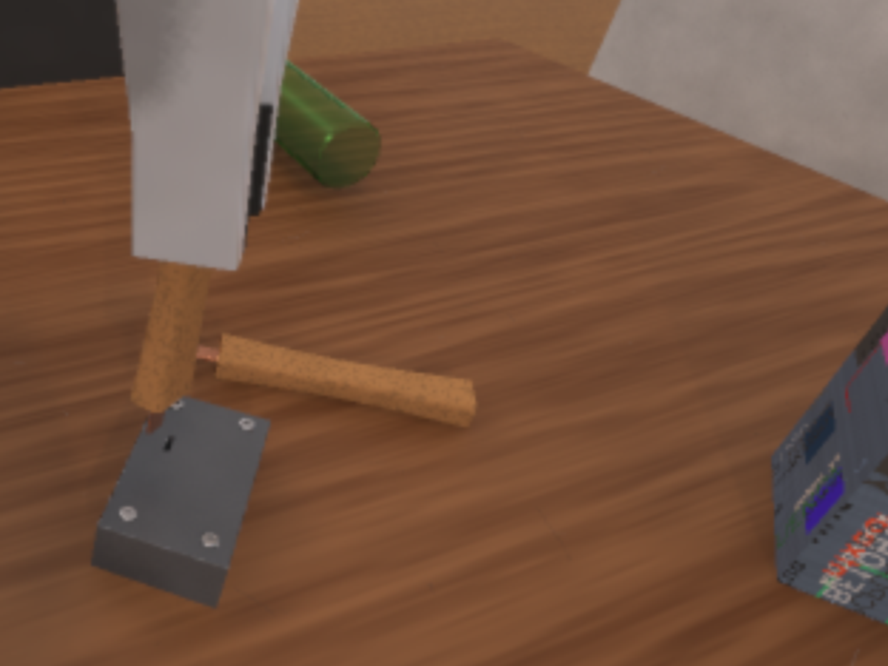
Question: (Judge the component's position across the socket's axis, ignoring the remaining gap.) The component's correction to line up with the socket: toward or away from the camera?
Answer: Away
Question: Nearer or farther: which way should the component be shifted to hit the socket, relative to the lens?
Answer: Farther
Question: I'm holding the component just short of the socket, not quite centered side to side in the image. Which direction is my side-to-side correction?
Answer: Rightward.
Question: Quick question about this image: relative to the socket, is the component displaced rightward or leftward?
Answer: It's displaced leftward.
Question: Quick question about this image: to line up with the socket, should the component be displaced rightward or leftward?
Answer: It should be displaced rightward.
